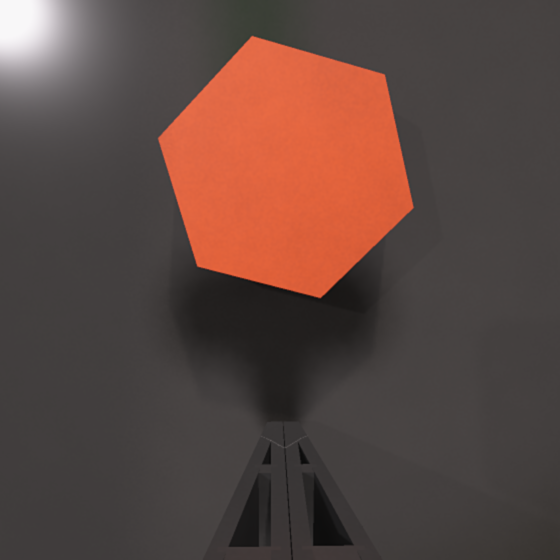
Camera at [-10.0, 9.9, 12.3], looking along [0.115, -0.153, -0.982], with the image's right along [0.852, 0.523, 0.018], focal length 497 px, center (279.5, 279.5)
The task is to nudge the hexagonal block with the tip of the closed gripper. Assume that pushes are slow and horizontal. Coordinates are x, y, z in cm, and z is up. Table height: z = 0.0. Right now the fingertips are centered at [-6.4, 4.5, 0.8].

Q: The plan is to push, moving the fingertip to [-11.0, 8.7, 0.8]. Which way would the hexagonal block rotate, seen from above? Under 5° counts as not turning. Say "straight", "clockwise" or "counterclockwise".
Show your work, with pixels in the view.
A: The push goes from [282, 446] to [207, 207].
In the view, it goes mostly up.
The center of mass is at [286, 174].
The push's line passes left of the center of mass.
Pushing up, left of the center of mass, turns it clockwise.
Answer: clockwise
